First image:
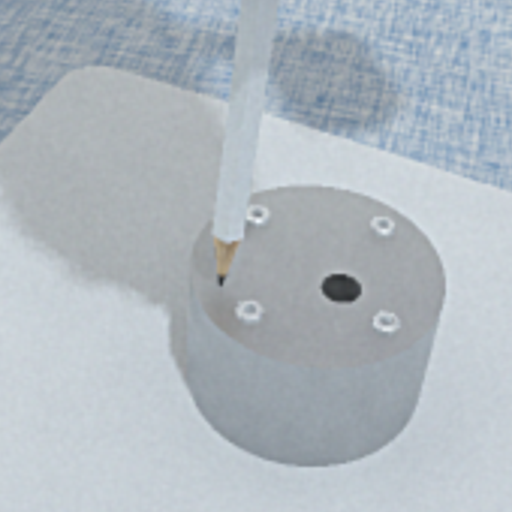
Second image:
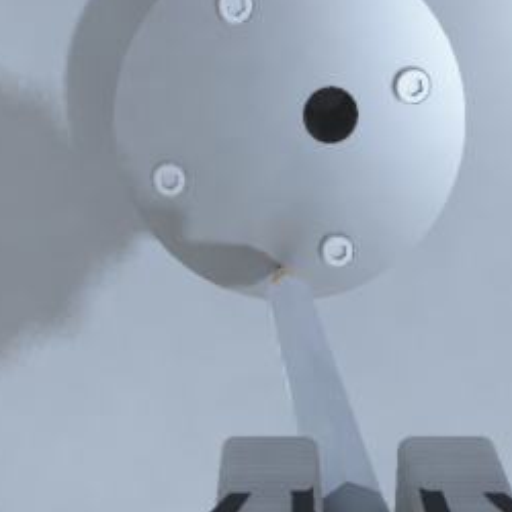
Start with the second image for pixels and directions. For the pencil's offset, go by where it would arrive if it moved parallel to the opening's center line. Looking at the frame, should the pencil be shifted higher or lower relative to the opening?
Higher

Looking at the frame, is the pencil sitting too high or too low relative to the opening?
Too low

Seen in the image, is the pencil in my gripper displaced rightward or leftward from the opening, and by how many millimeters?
Leftward, 8.4 mm

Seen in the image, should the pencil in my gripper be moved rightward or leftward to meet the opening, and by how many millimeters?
Rightward, 8.4 mm

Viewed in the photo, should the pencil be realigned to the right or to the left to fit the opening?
Right

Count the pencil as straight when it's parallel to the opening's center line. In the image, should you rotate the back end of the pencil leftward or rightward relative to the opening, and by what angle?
Leftward, 4°

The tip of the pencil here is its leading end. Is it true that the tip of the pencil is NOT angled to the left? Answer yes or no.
no
